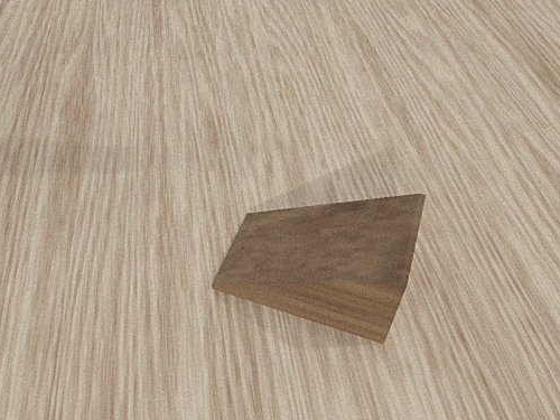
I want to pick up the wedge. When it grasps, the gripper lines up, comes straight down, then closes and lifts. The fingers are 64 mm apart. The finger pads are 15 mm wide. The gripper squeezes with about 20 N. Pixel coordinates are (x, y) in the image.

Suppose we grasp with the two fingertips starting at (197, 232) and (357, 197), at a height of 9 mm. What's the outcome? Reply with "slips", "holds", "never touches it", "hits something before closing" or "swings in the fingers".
slips
